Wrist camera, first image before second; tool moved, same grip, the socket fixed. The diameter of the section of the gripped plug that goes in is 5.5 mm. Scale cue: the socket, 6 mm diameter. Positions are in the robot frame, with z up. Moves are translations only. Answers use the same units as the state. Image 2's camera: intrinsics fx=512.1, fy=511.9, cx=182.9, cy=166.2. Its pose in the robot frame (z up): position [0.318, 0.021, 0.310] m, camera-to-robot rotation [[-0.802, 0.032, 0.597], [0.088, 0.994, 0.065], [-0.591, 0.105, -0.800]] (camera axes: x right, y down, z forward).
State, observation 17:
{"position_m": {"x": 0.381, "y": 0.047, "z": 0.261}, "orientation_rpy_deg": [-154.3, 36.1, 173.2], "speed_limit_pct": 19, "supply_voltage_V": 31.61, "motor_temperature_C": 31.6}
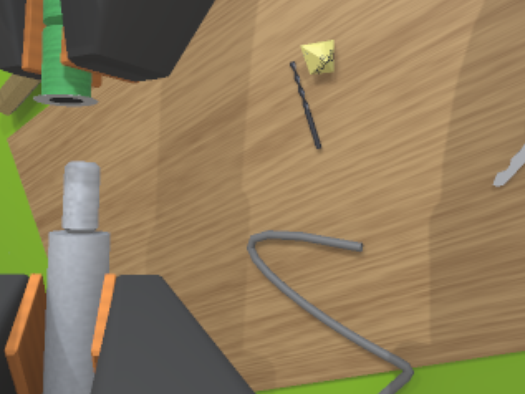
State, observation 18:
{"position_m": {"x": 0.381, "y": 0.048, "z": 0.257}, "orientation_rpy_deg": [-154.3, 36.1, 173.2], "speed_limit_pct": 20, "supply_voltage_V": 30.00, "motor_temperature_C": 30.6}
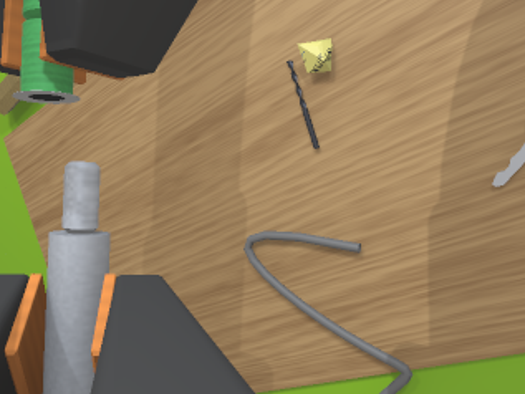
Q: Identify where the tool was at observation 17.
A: {"x": 0.381, "y": 0.047, "z": 0.261}
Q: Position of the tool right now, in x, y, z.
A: {"x": 0.381, "y": 0.048, "z": 0.257}
